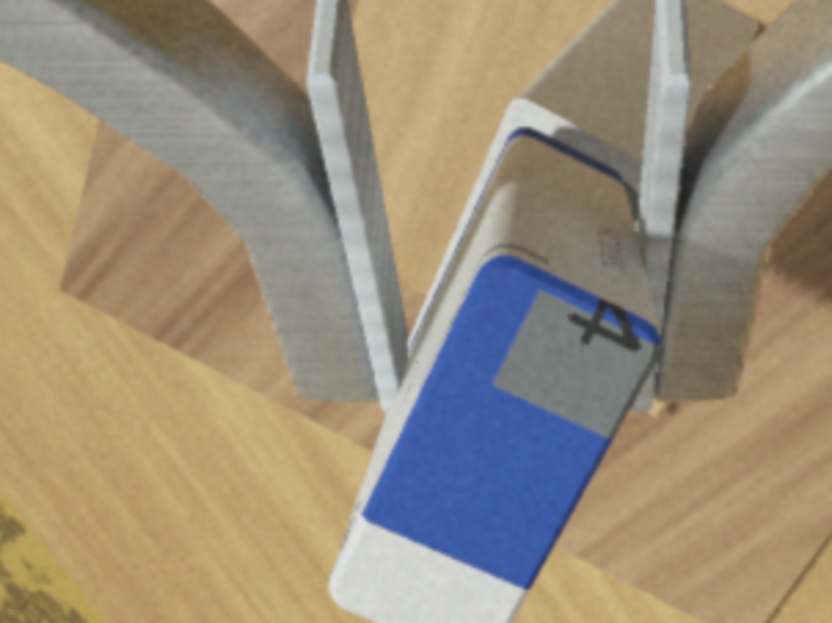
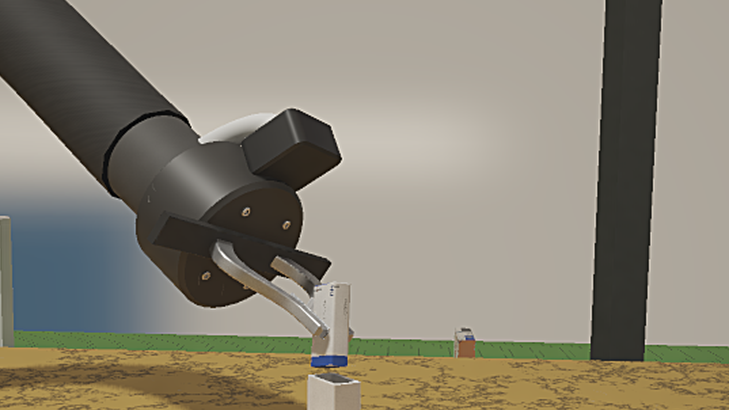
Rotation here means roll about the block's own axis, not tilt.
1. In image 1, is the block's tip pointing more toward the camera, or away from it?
Away
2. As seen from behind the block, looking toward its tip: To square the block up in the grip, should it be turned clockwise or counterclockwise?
Counterclockwise
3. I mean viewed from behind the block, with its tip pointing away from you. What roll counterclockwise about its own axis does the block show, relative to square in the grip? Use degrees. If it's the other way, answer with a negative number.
-26
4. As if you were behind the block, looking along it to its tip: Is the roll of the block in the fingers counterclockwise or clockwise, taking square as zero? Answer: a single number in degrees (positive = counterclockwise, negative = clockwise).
-26
